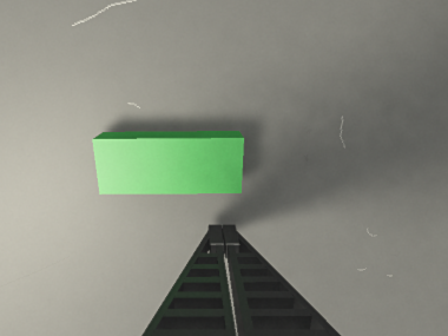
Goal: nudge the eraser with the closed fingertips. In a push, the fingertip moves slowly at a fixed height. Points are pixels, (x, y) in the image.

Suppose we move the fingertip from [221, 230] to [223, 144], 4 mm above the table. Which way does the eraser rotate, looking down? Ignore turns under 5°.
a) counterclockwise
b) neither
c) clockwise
a
